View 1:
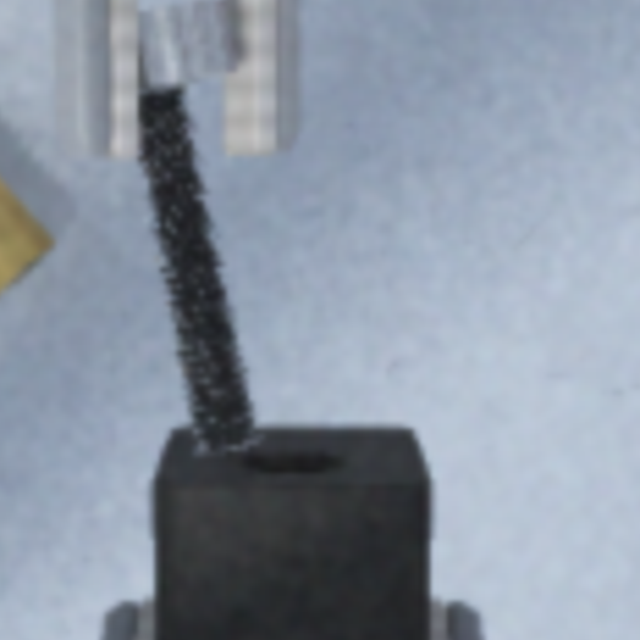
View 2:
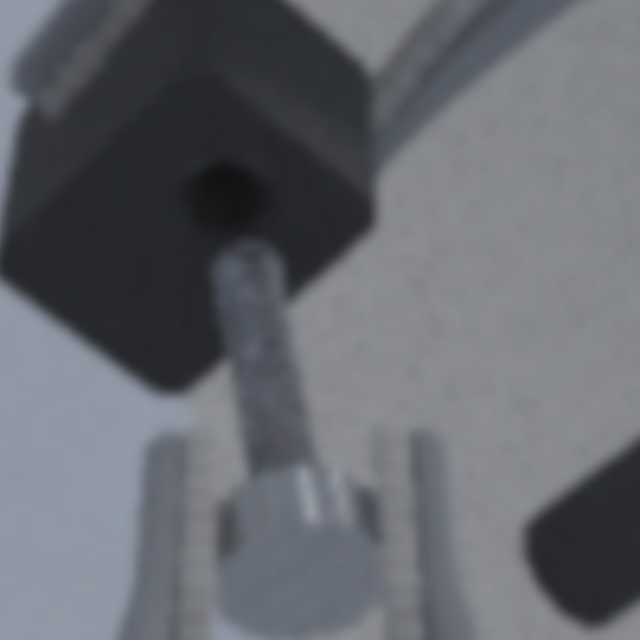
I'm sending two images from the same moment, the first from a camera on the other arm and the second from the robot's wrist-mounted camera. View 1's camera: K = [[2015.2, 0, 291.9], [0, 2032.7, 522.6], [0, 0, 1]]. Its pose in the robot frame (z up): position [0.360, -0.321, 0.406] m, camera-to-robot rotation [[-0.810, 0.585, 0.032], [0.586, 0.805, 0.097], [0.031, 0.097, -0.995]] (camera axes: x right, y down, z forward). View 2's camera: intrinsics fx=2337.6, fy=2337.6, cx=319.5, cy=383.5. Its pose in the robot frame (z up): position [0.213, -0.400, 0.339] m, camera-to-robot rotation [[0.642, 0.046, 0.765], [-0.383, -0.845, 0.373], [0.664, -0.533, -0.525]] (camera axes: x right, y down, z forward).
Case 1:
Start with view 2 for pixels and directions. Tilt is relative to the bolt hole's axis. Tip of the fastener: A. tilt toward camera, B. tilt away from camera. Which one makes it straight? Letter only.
B

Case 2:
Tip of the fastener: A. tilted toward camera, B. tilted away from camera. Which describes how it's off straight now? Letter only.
A

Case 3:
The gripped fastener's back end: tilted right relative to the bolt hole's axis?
yes

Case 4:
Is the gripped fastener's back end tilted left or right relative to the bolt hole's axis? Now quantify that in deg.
right, 8°

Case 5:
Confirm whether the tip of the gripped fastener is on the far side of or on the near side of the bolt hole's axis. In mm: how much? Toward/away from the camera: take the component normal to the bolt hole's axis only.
far side, 6.0 mm

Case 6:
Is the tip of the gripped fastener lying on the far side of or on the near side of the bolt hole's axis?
far side
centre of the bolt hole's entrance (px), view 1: (293, 463)
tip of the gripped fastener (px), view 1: (228, 448)
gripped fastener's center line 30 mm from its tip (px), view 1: (156, 97)
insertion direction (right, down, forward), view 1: [0.00, 0.98, 0.21]
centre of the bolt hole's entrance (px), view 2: (224, 204)
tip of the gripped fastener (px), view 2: (247, 267)
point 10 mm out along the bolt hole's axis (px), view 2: (222, 268)
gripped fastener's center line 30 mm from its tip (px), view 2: (291, 521)
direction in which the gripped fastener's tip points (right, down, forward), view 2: [-0.14, -0.70, 0.70]
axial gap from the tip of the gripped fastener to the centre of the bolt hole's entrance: 0.7 mm
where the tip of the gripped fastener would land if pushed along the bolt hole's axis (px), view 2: (247, 263)
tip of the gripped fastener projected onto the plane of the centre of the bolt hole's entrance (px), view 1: (228, 456)

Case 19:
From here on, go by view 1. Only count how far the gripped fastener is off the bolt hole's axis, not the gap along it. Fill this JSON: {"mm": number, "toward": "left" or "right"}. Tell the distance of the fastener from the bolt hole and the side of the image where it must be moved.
{"mm": 5.5, "toward": "right"}
